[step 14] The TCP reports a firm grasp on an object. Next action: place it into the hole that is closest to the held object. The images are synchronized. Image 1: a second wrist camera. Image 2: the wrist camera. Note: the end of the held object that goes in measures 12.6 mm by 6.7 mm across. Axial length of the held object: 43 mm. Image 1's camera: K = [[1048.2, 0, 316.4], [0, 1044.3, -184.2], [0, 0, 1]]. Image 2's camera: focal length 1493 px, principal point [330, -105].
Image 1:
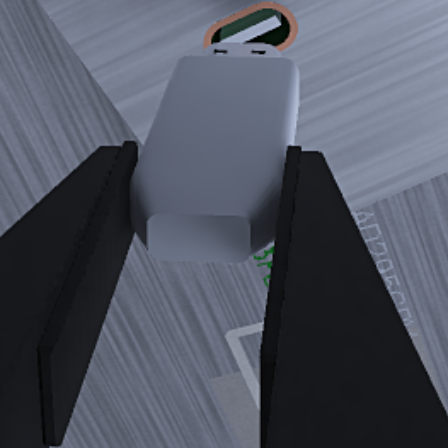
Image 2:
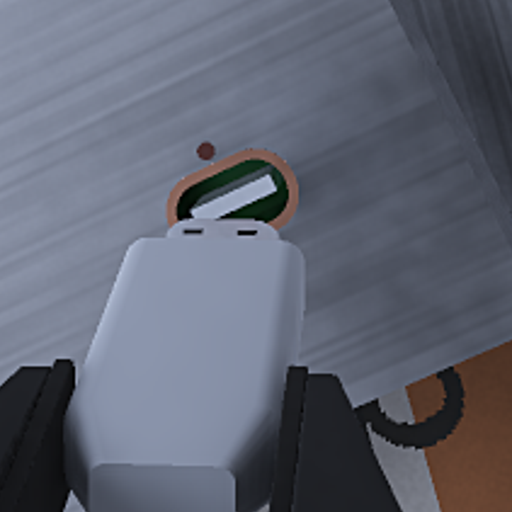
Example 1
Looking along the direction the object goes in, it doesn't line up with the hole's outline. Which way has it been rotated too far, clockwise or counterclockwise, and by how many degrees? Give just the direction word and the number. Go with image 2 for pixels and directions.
clockwise 27
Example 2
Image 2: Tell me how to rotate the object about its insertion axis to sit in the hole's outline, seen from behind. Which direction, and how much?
Counterclockwise, 27 degrees
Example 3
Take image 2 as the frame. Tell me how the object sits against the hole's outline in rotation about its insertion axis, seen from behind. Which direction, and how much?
Clockwise, 27 degrees
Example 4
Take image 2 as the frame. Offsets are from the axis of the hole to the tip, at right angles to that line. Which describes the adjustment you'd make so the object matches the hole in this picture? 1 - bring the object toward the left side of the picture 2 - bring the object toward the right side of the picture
1
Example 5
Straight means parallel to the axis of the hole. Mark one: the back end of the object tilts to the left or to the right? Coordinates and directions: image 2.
right
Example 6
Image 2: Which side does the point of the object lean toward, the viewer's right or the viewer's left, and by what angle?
The viewer's left, 5°
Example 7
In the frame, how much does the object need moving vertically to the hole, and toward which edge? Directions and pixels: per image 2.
1.9 mm, toward the top edge
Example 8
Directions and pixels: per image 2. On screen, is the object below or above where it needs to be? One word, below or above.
below
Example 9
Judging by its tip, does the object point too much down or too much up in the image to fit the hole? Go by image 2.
up
